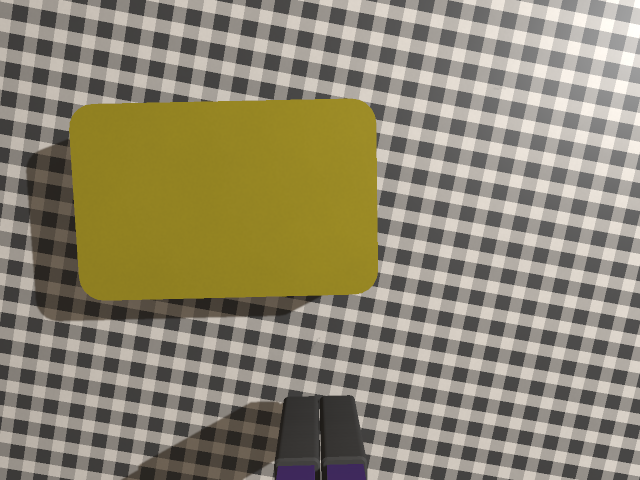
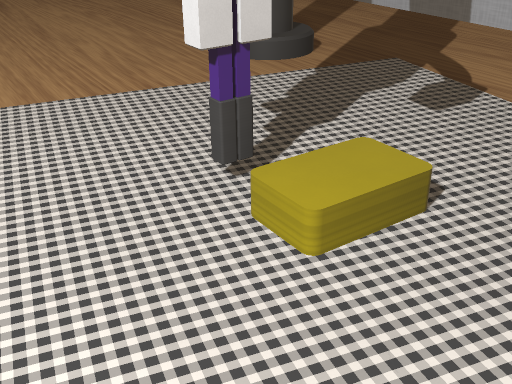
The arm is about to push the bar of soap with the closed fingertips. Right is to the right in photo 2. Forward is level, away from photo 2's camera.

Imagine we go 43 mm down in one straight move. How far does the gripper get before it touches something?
About 13 mm
